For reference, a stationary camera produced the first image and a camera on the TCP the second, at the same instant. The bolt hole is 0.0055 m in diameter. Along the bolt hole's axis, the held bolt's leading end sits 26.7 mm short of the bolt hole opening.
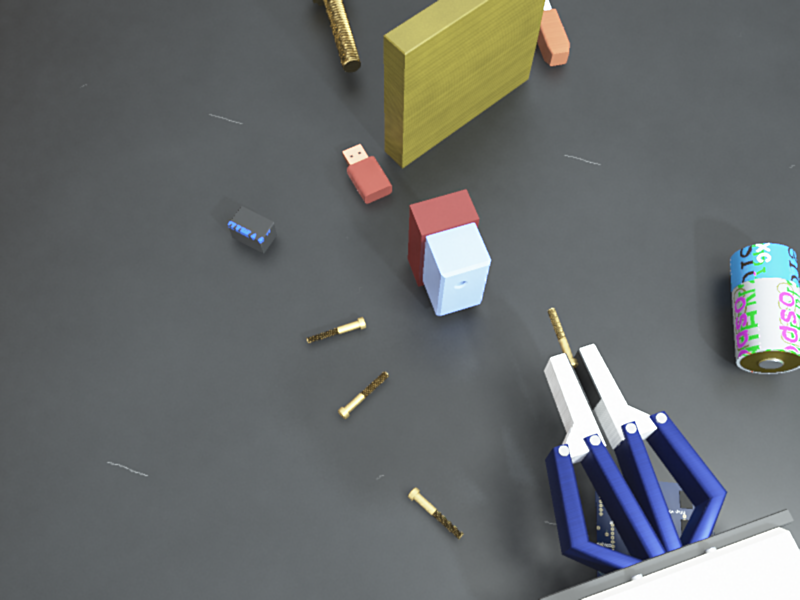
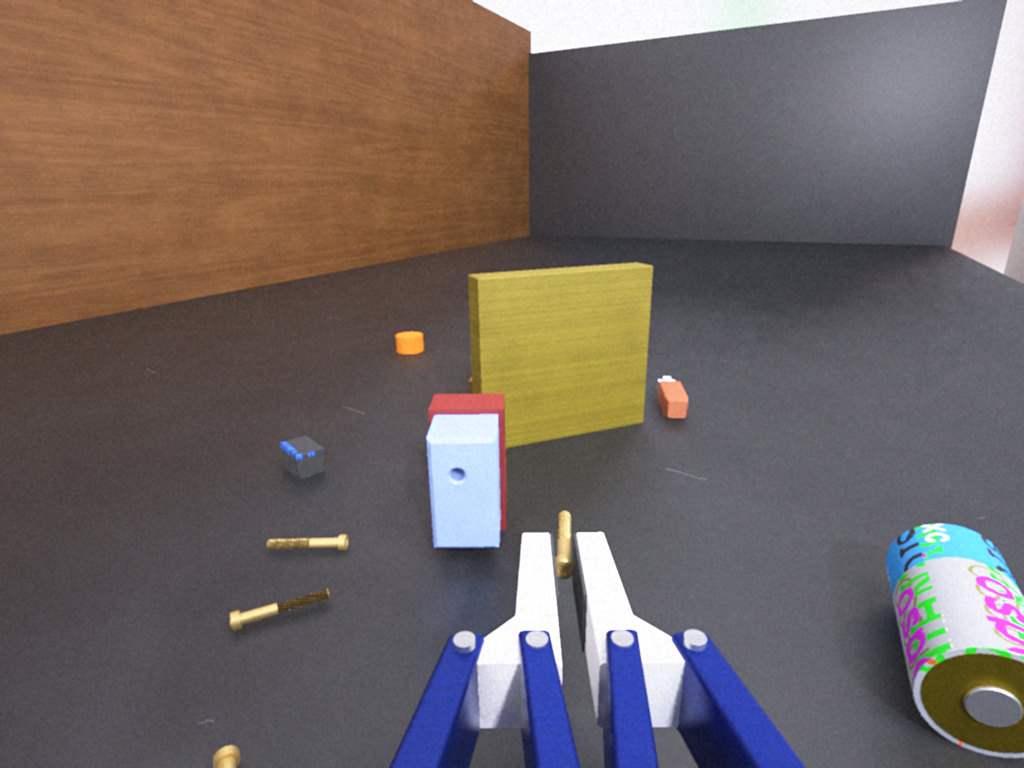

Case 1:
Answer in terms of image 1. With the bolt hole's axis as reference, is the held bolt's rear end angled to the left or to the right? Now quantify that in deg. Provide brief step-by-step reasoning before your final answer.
Tip at (551, 310)
20 mm back along its center line: (564, 345)
If it were straight, that would be at (567, 345)
The difference has a component of 2.7 px to the left
At about 2.08 px/mm, that's 2.7 / 2.08 = 1.3 mm
Its rear end leans asin(1.3 / 20) = 4° that way, so its tip points to the right
=> Left, 4°
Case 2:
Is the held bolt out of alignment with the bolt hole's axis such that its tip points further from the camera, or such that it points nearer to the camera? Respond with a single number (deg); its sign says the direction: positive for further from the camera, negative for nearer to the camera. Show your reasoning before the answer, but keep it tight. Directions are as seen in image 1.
Tip at (551, 310)
20 mm back along its center line: (564, 345)
If it were straight, that would be at (567, 345)
The difference has a component of 1.3 px nearer to the camera
At about 0.61 px/mm, that's 1.3 / 0.61 = 2.1 mm
Its rear end leans asin(2.1 / 20) = 6° that way, so its tip points further from the camera
=> 6
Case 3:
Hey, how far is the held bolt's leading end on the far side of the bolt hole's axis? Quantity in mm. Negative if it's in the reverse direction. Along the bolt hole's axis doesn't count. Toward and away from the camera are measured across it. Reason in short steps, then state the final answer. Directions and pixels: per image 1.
Image 1: tip at (551, 310), bolt hole at (461, 284)
Image 2: tip at (564, 516), bolt hole at (457, 475)
Let g be the gap along the axis, d the offset away from image 1's camera, and s the offset to the right in image 1
s ≈ 36.0 mm
In image 1 it looks 28.7 mm out along the axis: 0.92 g + 0.4 d - 0.02 s = 28.7
In image 2 it looks 6.5 mm out along the axis: 0.48 g + 0.77 d - 0.43 s = 6.5
Solving: g = 26.8 mm, d = 11.8 mm
=> 11.8
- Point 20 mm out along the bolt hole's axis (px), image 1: (475, 319)
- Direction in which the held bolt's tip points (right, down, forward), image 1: [-0.23, -0.84, 0.50]
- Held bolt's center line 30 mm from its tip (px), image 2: (563, 566)
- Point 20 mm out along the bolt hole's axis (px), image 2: (451, 503)
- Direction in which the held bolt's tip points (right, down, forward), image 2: [0.10, -0.24, 0.97]
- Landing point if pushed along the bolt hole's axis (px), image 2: (558, 477)
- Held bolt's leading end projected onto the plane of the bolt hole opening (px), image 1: (530, 265)
